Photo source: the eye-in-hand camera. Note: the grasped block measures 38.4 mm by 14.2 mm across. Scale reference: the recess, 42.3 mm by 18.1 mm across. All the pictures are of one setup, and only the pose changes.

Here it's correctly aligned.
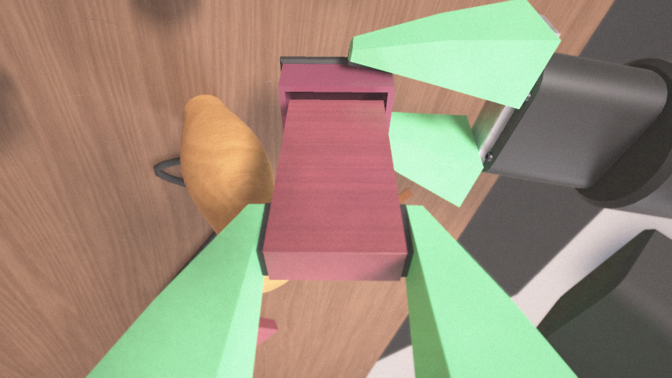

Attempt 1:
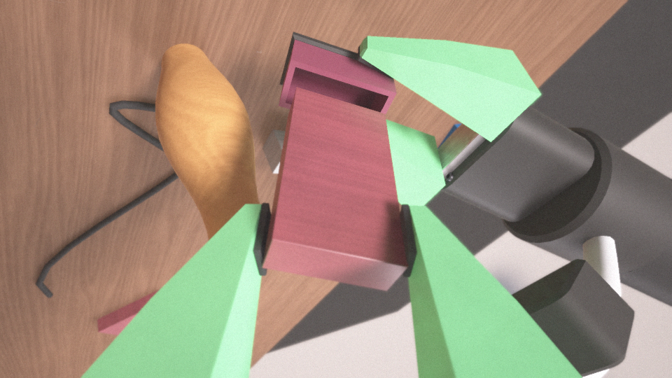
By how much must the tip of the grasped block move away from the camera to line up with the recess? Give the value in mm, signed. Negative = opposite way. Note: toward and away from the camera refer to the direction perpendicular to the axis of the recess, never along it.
-0.2
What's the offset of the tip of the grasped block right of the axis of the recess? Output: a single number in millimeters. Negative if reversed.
0.0
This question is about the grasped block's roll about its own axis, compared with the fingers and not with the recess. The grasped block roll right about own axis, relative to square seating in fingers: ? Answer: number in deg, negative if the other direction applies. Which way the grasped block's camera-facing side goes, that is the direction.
19
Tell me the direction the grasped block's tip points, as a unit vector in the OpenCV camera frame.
[0.01, -0.71, 0.70]

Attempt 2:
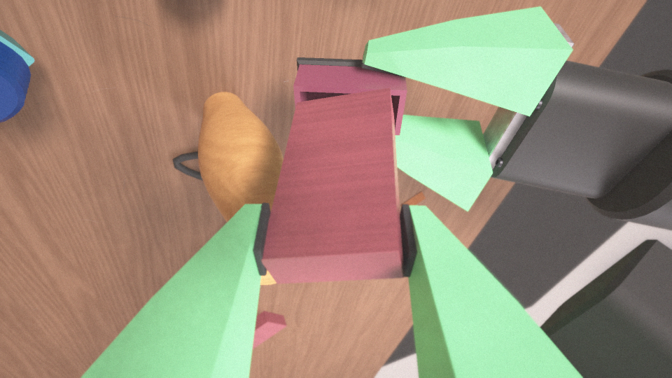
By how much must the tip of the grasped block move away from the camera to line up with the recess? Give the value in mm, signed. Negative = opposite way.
5.4
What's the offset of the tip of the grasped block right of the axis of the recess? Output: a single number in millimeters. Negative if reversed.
-1.4
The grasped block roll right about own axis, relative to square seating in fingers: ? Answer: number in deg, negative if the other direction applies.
-13
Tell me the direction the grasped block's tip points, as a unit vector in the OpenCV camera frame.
[0.07, -0.74, 0.67]

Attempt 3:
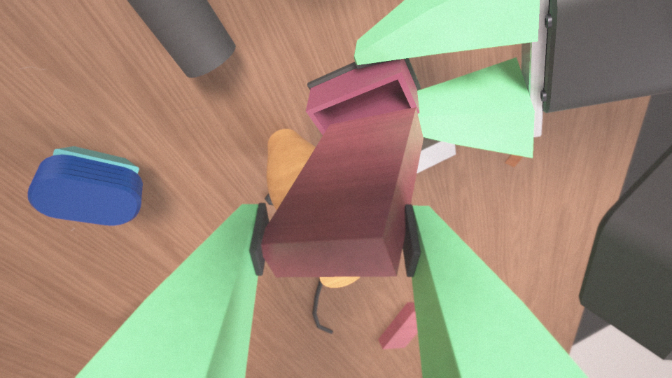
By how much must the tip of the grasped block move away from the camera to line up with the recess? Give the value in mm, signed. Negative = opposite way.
2.0
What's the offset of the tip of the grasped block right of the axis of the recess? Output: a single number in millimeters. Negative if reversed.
6.3
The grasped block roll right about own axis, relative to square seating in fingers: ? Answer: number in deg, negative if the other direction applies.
-21
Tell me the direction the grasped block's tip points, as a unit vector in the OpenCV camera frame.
[0.28, -0.59, 0.76]

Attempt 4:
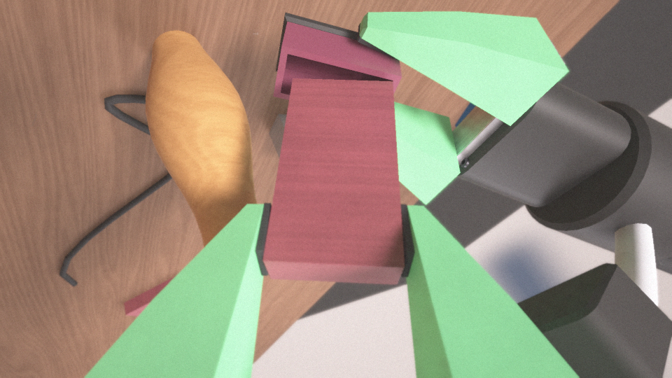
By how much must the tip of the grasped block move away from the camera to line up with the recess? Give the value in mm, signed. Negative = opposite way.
-0.8
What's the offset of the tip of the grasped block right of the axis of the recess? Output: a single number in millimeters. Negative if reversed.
2.7
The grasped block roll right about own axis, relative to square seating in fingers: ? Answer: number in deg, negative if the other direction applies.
0
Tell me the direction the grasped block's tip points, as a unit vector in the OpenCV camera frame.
[0.05, -0.83, 0.55]

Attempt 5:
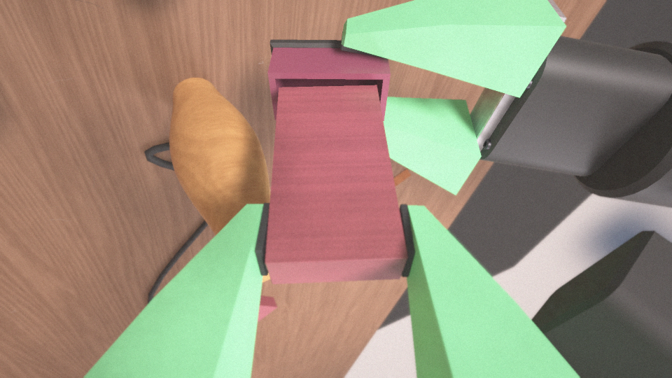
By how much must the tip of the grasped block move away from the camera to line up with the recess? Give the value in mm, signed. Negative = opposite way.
0.2
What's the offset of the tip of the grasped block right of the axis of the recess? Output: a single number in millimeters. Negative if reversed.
-0.4
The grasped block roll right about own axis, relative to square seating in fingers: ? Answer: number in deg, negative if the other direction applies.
0
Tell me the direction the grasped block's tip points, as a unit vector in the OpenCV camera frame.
[-0.04, -0.79, 0.61]

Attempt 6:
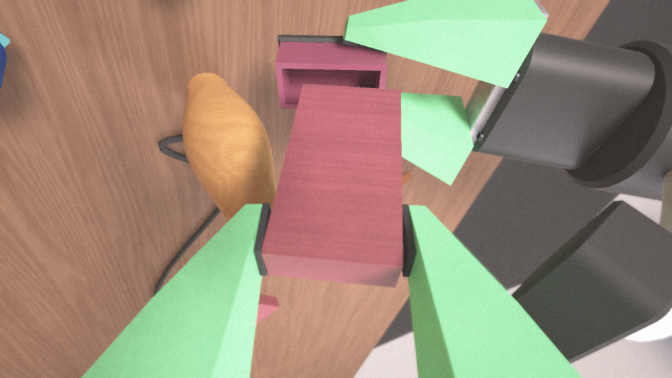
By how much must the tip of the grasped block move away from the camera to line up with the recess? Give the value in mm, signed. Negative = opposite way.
4.1
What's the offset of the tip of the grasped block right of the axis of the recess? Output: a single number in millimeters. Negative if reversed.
8.7
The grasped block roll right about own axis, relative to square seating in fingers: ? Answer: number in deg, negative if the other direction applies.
0
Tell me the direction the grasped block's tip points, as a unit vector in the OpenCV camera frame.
[0.10, -0.79, 0.60]
